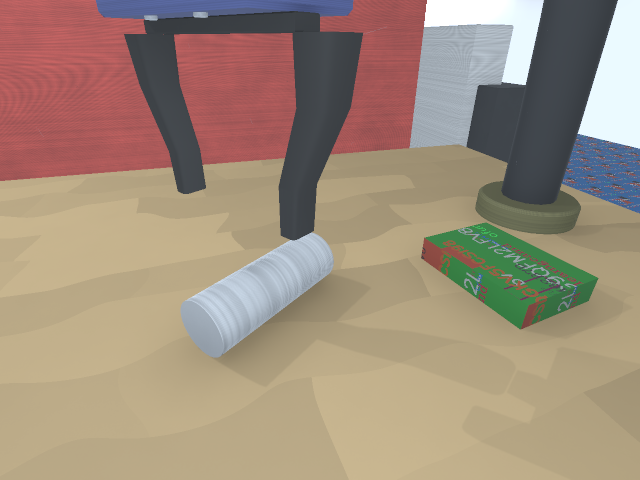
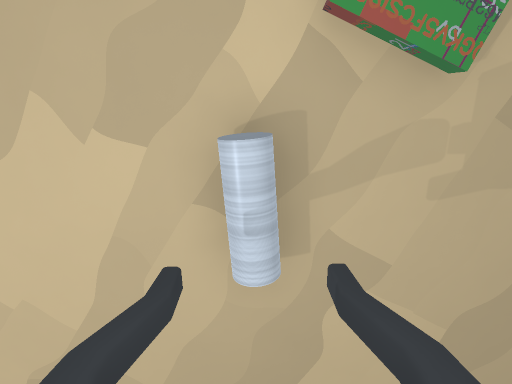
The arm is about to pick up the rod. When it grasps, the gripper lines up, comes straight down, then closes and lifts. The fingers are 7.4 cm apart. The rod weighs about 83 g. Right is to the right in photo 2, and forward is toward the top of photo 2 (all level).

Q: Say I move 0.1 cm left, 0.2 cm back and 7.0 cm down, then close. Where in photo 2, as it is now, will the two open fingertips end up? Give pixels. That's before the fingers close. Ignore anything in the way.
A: [201, 228] and [303, 226]

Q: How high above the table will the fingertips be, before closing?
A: 0.6 cm

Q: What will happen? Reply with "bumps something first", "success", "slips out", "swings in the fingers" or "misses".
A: success
